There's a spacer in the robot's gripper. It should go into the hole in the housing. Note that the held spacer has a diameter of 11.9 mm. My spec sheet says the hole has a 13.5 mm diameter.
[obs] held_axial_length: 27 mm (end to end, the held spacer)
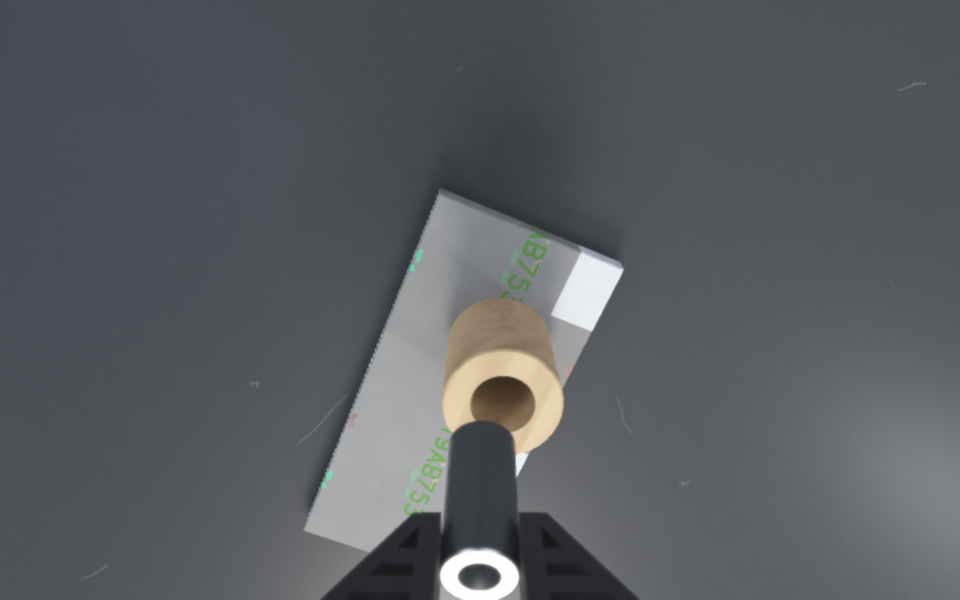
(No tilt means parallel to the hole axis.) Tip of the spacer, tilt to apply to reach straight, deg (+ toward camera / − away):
-11°
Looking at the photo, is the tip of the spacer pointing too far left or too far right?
It's pointing too far right.
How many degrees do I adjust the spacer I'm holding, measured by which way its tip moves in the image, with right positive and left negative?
-2°
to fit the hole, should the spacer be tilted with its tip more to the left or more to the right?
left
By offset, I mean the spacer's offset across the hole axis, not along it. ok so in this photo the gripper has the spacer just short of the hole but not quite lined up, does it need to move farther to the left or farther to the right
farther to the right
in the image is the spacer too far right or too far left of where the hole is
too far left
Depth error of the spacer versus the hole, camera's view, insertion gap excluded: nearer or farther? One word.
nearer
